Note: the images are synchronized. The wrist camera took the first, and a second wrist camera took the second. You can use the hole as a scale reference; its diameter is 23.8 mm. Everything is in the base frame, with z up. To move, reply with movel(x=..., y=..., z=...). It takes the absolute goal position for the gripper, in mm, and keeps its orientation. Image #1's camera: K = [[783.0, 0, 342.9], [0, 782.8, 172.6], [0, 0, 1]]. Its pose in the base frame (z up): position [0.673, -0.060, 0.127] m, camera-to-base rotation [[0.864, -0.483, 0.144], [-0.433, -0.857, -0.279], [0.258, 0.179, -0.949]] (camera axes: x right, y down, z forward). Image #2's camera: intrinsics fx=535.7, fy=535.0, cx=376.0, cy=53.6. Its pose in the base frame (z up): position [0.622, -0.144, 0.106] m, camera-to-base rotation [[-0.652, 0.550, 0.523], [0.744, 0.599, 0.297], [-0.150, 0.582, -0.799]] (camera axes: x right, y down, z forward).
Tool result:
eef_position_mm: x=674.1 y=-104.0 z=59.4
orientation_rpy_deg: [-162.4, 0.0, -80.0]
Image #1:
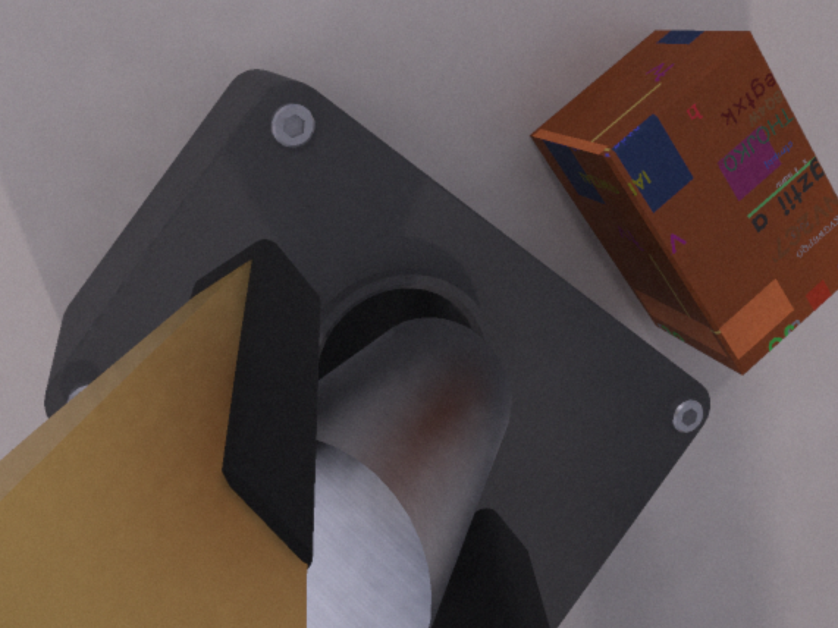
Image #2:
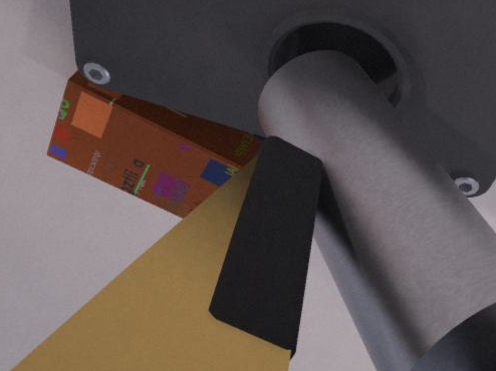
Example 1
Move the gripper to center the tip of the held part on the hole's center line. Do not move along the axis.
movel(x=672.3, y=-102.3, z=59.4)
